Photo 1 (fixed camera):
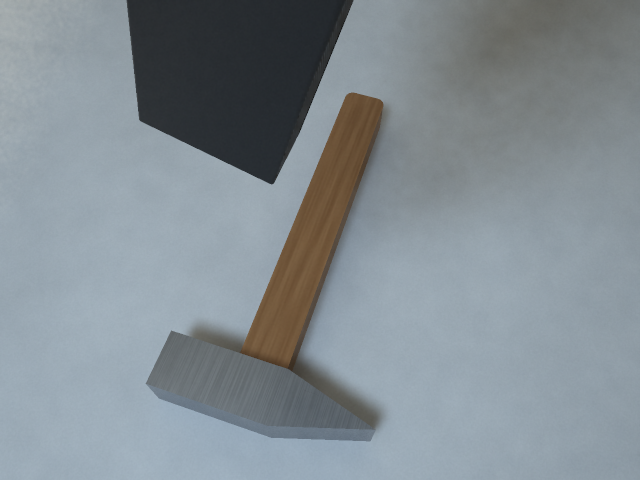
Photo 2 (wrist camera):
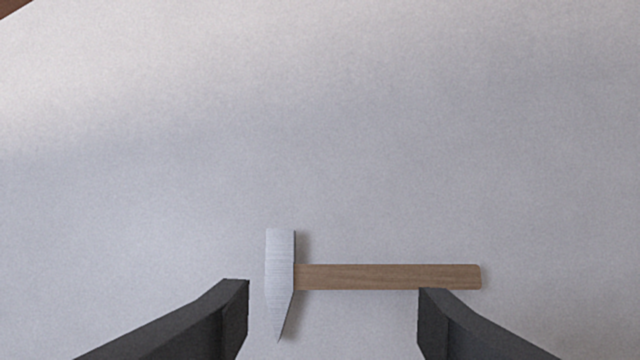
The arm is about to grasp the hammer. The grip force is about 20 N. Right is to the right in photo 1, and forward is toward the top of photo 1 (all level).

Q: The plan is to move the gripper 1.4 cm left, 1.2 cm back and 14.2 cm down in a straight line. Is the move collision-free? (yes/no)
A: yes
